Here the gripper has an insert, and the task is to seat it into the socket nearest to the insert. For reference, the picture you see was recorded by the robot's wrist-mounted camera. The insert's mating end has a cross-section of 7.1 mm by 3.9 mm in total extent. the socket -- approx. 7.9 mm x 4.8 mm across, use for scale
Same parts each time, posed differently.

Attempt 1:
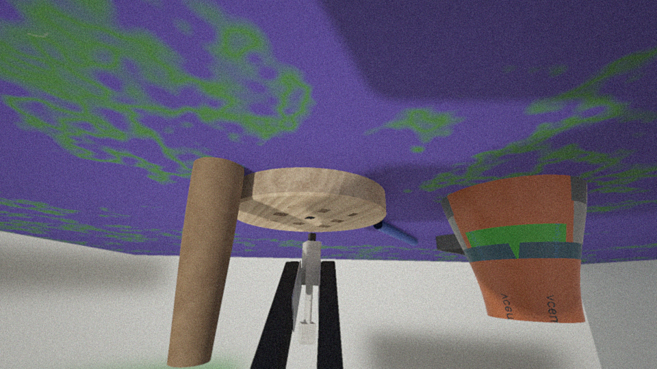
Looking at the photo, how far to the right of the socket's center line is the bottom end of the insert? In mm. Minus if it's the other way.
+1.6

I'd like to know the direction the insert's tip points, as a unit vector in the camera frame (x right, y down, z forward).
[0.04, -0.95, 0.32]

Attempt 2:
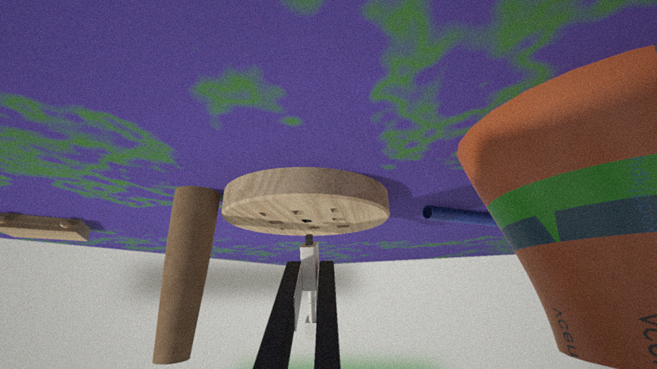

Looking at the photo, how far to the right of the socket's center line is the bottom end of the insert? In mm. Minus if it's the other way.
+1.3

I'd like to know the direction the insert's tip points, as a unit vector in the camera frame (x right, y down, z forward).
[-0.04, -1.00, -0.01]

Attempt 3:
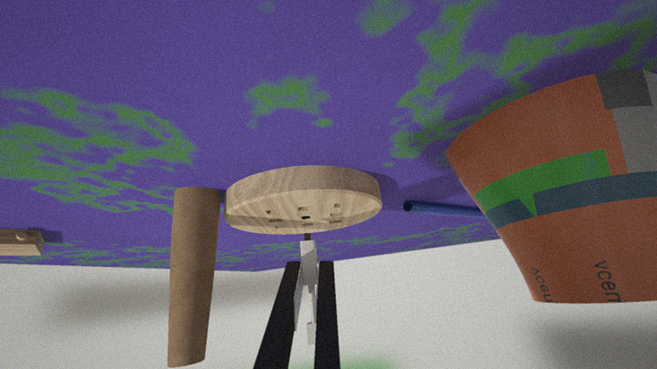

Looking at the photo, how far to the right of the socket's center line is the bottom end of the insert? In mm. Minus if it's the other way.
+0.1

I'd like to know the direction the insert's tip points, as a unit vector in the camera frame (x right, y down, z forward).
[-0.10, -0.93, 0.34]

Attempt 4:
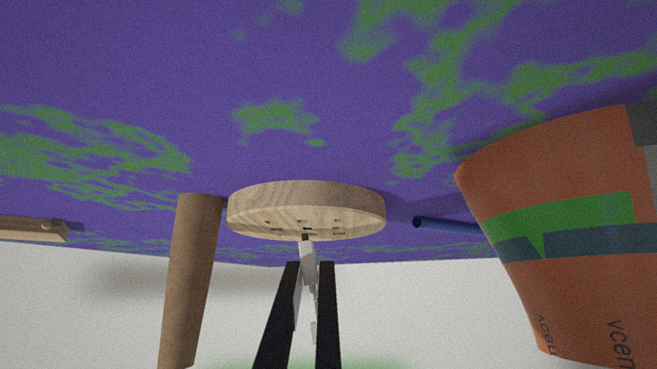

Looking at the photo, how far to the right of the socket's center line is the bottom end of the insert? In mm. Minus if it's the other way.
-1.6

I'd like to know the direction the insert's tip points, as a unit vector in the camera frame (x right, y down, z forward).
[-0.17, -0.92, 0.35]
